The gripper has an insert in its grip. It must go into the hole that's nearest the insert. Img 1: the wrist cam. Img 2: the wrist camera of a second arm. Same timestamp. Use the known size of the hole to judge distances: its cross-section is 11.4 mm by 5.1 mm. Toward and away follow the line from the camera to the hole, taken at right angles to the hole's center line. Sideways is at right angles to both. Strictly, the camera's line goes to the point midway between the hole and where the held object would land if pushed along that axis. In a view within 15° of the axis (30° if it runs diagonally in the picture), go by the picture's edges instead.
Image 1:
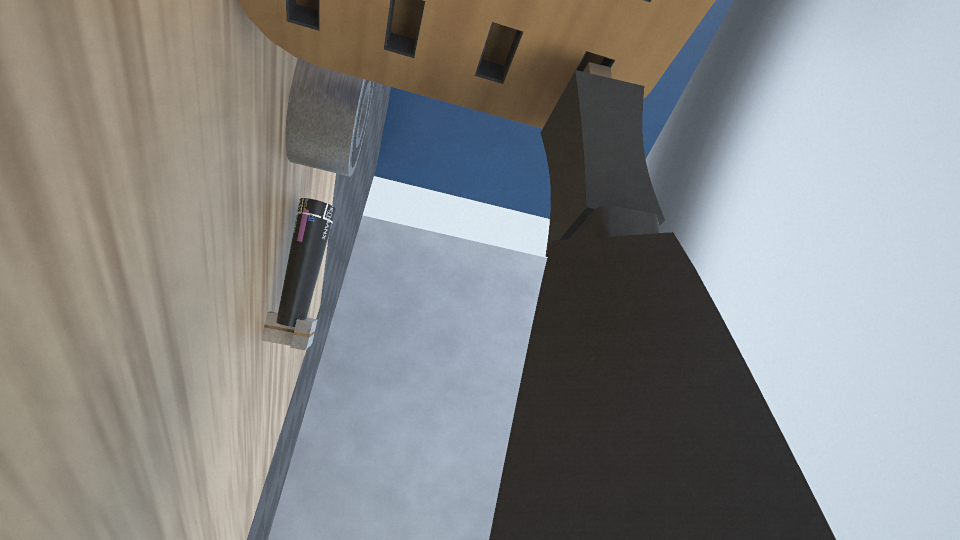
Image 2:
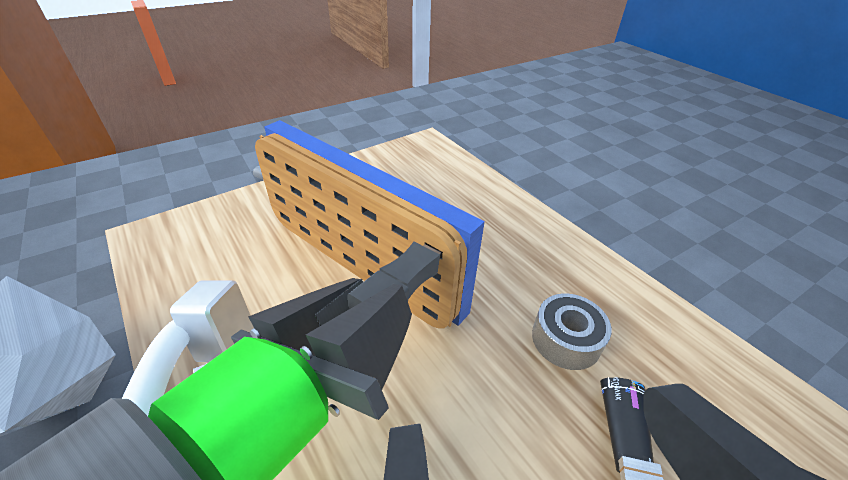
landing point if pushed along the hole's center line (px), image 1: (586, 81)
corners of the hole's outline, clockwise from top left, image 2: (425, 242), (442, 252), (441, 259), (424, 249)
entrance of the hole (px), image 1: (586, 81)
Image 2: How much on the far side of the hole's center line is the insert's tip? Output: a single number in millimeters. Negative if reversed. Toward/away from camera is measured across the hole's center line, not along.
-0.2
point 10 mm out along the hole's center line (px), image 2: (421, 261)
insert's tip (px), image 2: (432, 251)
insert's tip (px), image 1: (586, 84)
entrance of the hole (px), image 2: (433, 250)
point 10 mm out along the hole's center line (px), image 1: (586, 118)
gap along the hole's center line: 0.7 mm
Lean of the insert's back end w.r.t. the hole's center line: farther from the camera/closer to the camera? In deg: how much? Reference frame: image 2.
6 deg closer
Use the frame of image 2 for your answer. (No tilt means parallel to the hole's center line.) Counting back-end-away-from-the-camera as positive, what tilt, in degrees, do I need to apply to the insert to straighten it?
6 degrees
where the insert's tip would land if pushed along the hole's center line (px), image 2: (433, 250)
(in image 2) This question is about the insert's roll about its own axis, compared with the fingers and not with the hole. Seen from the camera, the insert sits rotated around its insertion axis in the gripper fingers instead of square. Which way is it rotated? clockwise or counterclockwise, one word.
clockwise
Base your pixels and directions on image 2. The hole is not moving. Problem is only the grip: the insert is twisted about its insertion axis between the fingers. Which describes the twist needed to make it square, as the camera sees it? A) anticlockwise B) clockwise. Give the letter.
A
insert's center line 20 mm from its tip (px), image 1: (594, 170)
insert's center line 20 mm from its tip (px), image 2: (410, 270)
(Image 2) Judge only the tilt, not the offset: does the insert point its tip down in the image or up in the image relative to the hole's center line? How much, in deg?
0 deg
